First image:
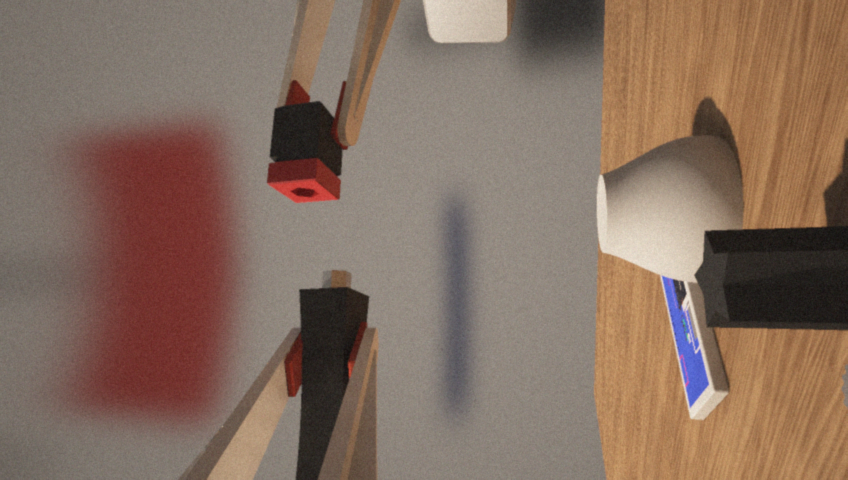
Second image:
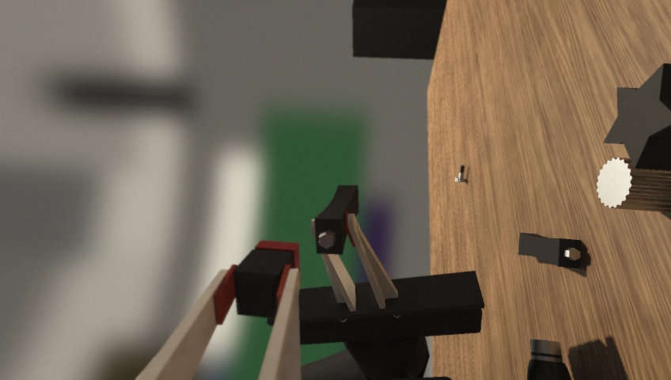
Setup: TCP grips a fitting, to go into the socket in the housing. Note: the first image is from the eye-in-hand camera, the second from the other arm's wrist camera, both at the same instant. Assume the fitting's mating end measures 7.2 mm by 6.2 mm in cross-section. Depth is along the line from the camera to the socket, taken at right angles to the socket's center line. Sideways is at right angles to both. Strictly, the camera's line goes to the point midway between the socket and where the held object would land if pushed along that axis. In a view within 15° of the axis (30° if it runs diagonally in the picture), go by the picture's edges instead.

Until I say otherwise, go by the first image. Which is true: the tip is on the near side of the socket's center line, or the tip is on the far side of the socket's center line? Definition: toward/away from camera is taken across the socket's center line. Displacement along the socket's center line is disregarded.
Near side
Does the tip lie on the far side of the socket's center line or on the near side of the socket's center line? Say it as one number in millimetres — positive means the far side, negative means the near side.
-7.4
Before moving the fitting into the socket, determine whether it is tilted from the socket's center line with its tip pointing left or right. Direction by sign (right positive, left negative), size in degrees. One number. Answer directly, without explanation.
-1
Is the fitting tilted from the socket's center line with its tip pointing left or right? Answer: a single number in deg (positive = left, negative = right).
1
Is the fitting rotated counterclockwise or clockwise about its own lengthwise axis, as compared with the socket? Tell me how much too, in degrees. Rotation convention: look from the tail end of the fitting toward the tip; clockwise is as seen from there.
3° clockwise
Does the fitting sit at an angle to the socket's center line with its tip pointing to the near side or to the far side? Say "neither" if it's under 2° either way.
neither
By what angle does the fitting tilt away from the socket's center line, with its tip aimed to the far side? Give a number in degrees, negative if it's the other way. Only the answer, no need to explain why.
1
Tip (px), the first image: (337, 272)
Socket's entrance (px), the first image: (304, 192)
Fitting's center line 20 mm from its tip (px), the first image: (334, 354)
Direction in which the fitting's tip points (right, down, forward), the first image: [-0.02, -0.96, 0.26]
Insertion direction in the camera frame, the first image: [0.00, -0.97, 0.26]
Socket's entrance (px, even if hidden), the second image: (281, 260)
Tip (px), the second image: (325, 241)
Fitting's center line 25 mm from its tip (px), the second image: (337, 220)
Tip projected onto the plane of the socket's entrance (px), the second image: (313, 268)
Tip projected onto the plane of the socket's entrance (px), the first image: (342, 186)
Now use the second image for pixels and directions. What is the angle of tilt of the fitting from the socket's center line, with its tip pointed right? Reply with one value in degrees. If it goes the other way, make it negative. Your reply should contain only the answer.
-1
